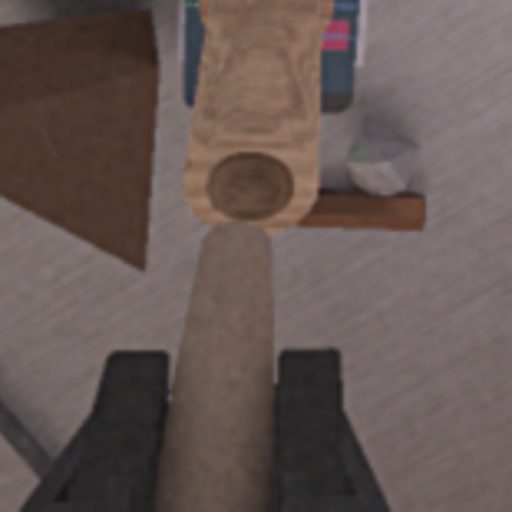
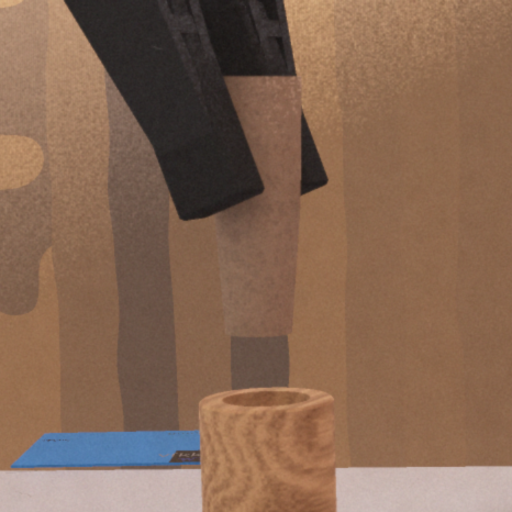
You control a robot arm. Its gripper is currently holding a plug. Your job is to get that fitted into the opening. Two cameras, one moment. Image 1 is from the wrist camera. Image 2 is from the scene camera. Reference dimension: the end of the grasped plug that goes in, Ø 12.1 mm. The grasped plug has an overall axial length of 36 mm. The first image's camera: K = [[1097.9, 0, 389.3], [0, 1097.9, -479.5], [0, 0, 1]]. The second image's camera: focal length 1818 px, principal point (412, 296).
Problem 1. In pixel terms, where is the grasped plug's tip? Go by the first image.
(236, 247)
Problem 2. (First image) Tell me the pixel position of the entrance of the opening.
(250, 187)
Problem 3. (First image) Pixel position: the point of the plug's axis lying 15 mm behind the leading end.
(225, 364)
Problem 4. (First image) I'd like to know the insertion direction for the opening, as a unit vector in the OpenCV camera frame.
[-0.05, -0.28, 0.96]
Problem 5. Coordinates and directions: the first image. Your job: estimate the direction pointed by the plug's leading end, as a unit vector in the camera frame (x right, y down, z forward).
[-0.05, -0.29, 0.96]
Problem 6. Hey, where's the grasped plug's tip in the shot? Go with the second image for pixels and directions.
(258, 332)
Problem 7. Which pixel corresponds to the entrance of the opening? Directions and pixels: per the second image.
(266, 398)
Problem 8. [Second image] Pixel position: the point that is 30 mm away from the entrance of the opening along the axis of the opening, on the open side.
(259, 186)
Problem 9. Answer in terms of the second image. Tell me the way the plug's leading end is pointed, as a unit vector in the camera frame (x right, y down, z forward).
[0.00, 0.99, 0.12]
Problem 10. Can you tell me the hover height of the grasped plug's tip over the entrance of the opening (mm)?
9.6
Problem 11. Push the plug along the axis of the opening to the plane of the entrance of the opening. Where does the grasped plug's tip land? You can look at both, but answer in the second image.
(261, 399)
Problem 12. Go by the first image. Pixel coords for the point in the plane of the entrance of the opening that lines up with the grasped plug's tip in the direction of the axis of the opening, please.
(242, 185)
